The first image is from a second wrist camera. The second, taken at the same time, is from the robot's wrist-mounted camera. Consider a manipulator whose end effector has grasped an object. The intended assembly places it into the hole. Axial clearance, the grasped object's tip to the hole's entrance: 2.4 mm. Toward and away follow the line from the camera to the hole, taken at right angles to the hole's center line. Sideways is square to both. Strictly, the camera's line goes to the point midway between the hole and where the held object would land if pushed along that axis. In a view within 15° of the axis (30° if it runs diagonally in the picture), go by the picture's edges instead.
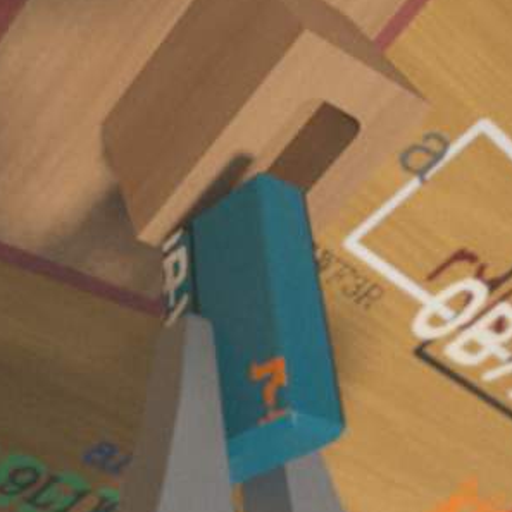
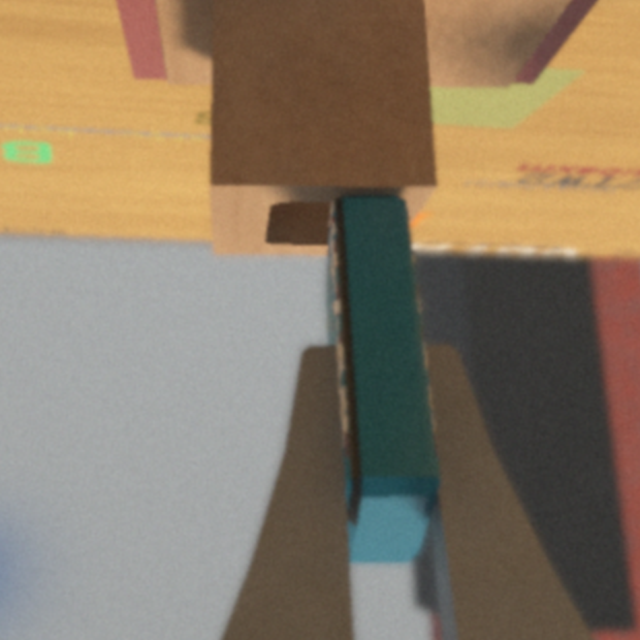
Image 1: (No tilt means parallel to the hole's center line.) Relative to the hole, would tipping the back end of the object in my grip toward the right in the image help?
Yes
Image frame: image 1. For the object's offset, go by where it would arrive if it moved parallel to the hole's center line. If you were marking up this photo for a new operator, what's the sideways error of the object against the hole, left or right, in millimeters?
Left, 6.5 mm
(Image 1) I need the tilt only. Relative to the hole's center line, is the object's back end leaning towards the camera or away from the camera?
away
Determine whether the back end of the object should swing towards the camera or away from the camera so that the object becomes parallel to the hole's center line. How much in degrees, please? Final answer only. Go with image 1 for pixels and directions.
towards, 10 degrees
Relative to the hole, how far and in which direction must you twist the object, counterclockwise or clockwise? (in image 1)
Twist it 2° clockwise.
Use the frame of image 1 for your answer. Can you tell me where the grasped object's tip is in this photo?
(230, 212)
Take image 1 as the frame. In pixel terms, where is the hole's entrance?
(285, 172)
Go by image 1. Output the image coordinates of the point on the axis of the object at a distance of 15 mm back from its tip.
(246, 365)
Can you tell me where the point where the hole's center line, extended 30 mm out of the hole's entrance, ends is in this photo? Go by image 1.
(442, 434)
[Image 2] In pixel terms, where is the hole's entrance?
(311, 225)
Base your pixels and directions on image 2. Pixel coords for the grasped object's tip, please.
(363, 240)
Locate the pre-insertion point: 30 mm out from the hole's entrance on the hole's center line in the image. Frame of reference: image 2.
(318, 616)
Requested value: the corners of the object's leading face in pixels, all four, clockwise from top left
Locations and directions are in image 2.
(341, 194), (395, 194), (382, 281), (334, 281)
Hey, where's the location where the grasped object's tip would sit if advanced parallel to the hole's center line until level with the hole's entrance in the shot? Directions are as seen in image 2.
(362, 211)
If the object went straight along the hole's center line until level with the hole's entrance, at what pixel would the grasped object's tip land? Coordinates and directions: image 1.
(223, 197)
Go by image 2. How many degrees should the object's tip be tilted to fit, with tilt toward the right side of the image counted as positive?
2°
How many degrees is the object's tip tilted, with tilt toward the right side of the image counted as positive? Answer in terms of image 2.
-2°
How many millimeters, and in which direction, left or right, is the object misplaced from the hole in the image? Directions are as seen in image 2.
4.4 mm, right
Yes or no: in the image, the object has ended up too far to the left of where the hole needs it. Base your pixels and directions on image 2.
No
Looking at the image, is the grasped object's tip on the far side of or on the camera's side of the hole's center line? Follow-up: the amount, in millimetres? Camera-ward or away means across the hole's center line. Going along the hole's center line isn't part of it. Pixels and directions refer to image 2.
camera's side, 4.8 mm
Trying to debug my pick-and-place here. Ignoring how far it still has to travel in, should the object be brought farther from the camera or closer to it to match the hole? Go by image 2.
Farther
